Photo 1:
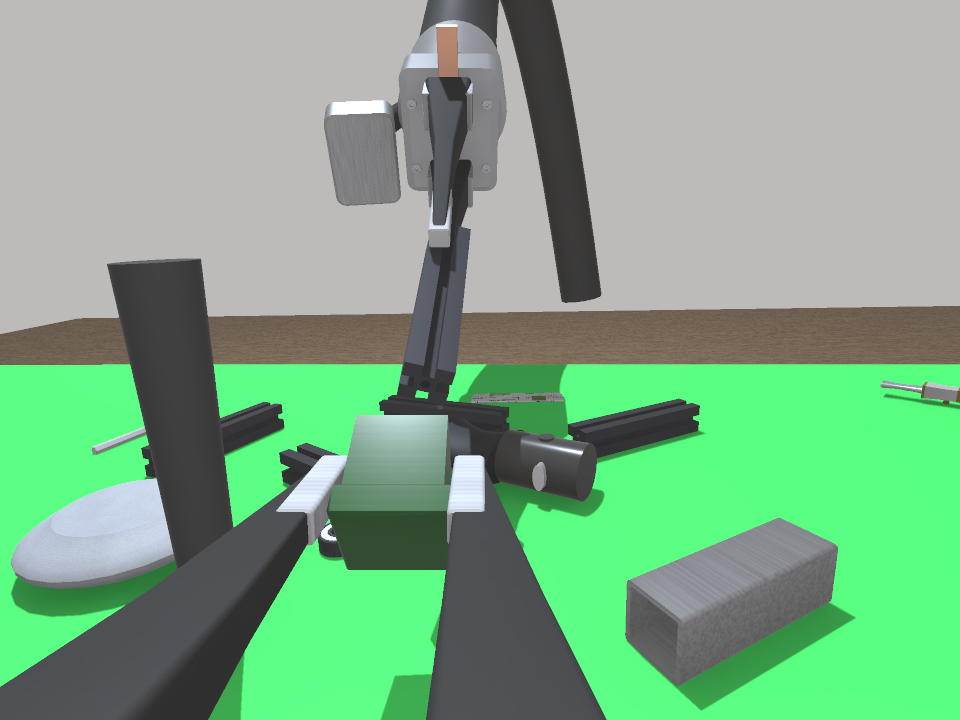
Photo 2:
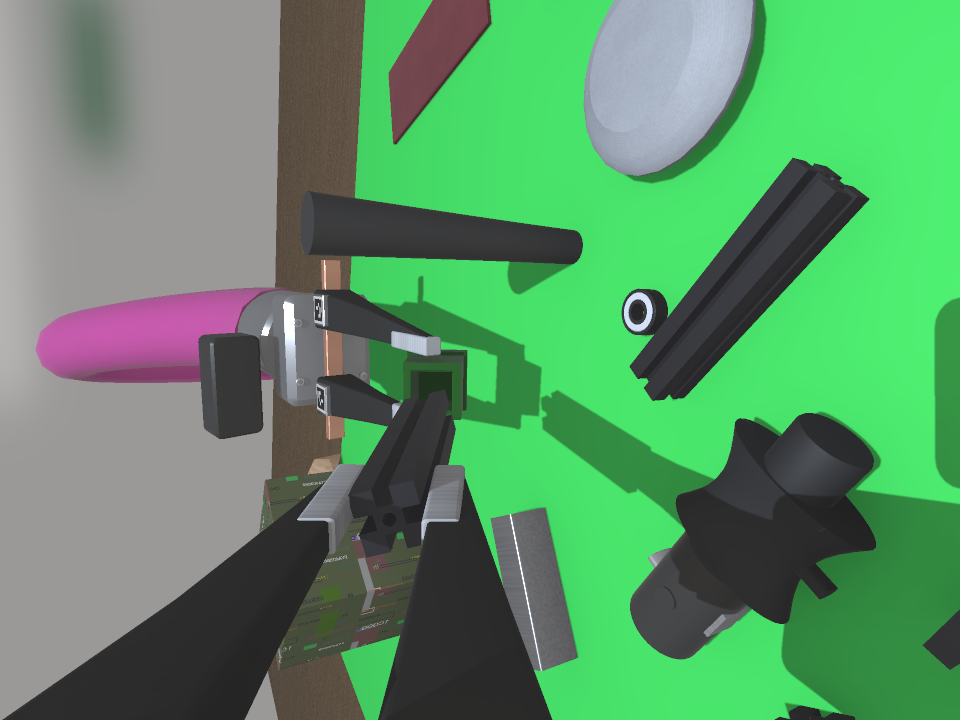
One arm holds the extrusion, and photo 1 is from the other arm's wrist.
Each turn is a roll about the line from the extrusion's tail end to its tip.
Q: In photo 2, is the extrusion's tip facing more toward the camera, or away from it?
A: Away
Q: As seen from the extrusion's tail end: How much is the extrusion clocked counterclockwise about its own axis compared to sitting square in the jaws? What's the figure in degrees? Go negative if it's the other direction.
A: 15
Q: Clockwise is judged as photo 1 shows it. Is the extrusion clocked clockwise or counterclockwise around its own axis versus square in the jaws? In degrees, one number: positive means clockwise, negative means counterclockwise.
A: 15
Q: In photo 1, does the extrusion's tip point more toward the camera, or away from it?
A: Toward
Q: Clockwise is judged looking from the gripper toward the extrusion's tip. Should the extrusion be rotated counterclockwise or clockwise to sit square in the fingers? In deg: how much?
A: Clockwise, 15°
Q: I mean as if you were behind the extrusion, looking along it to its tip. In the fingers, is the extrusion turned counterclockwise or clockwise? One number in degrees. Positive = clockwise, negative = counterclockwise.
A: -15
